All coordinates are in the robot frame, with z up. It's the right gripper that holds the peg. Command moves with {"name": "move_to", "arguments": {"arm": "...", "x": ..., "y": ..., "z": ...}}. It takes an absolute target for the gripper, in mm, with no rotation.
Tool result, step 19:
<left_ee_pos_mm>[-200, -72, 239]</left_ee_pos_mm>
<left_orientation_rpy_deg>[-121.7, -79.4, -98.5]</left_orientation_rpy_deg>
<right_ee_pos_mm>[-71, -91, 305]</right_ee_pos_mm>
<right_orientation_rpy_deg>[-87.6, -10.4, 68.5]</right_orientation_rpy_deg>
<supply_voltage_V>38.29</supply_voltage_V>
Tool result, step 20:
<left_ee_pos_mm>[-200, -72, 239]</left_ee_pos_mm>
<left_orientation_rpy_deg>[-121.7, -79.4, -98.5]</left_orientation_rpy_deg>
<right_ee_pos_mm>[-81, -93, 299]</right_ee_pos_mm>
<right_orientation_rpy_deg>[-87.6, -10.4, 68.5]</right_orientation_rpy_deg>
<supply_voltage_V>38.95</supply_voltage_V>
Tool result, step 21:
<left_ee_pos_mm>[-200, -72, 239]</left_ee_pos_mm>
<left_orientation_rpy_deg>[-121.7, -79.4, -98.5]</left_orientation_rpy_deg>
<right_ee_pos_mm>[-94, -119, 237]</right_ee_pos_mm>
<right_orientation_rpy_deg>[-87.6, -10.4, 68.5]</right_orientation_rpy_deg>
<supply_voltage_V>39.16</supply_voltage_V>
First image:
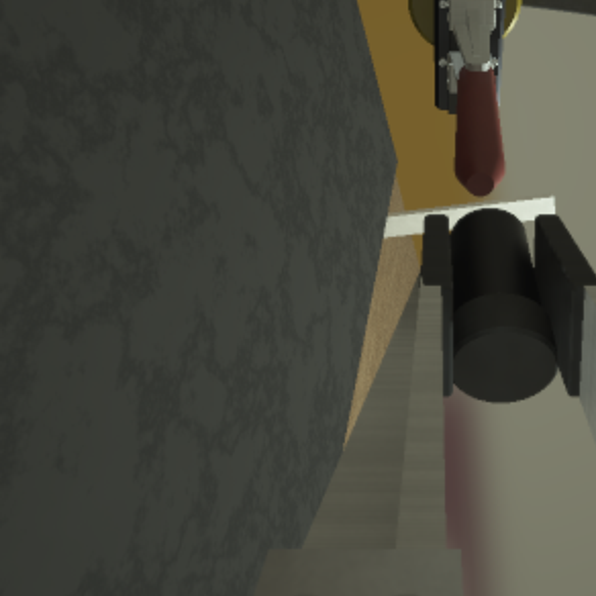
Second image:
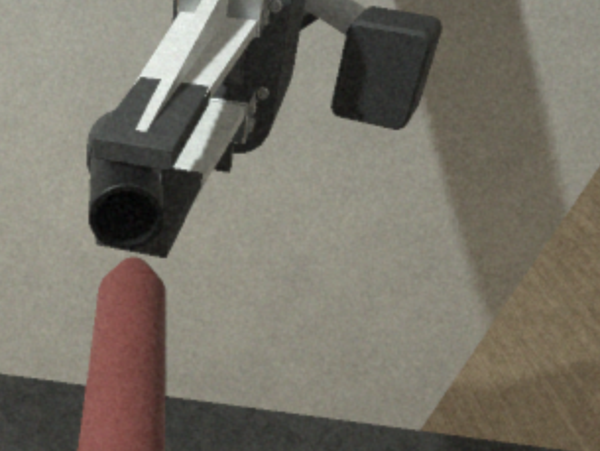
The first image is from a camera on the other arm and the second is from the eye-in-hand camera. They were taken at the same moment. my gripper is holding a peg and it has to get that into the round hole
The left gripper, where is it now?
[-200, -72, 239]
